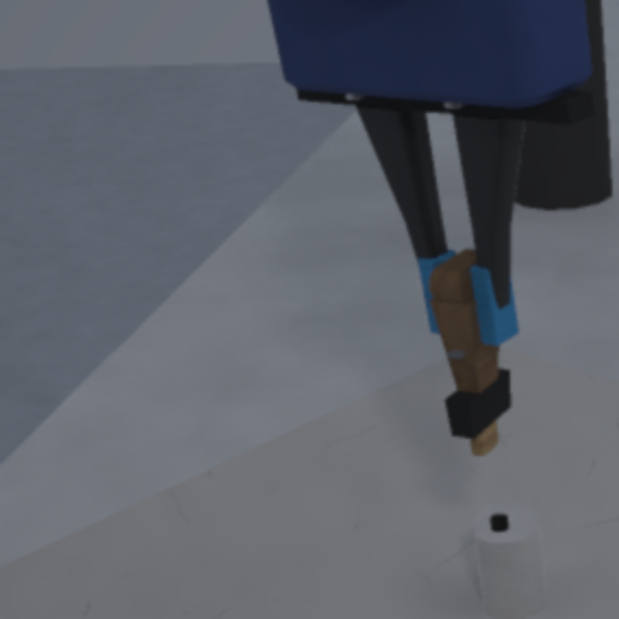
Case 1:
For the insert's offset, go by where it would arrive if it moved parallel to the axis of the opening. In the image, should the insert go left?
No
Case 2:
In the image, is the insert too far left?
Yes
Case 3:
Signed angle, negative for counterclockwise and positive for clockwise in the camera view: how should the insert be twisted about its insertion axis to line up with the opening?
-33.8°
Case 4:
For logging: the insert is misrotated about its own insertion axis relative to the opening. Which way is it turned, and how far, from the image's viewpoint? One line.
clockwise 33.8 degrees
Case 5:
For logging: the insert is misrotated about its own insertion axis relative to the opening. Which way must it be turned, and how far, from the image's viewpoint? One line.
counterclockwise 33.8 degrees
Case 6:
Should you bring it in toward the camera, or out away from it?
Out away from it
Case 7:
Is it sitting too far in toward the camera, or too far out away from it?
Too far in toward the camera
